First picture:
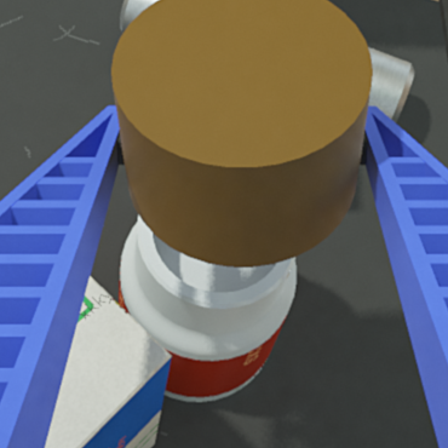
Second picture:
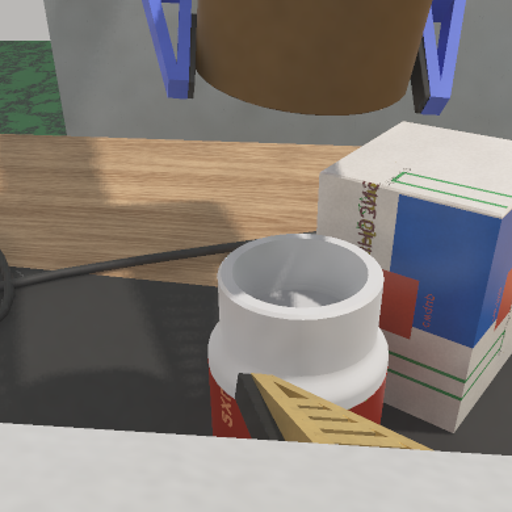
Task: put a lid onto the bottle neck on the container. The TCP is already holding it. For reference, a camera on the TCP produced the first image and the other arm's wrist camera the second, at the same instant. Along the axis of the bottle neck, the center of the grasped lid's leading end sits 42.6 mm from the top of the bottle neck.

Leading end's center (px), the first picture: (242, 167)
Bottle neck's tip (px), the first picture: (218, 228)
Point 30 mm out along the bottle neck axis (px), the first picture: (234, 163)
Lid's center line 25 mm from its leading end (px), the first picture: (242, 78)
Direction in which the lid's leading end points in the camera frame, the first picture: [0.00, 0.69, 0.72]
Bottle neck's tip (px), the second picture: (299, 270)
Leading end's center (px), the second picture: (299, 70)
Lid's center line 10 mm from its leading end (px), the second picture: (308, 19)
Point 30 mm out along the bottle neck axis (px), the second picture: (303, 144)
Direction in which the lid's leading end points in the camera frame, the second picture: [-0.07, 0.75, 0.65]
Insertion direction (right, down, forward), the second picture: [0.06, 0.82, 0.56]
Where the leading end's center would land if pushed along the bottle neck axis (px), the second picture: (294, 252)
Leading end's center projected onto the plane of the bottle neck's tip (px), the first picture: (218, 262)
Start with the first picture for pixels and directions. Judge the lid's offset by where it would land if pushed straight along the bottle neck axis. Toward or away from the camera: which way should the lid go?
Away from the camera
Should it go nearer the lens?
No
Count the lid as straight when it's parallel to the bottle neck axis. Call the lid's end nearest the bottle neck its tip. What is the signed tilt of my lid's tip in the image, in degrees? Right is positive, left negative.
9°
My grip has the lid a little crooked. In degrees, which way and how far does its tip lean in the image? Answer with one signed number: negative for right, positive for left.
-9°
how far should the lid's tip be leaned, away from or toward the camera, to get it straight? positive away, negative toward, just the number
+5°
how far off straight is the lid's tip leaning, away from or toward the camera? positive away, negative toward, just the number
-5°
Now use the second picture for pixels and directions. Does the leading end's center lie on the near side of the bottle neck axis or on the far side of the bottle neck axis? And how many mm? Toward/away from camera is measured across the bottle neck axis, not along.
Far side, 8.2 mm
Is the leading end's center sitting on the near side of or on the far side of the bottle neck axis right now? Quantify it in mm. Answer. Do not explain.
Far side, 8.2 mm
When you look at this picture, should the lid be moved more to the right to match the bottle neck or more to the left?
right
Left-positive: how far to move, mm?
-1.3 mm
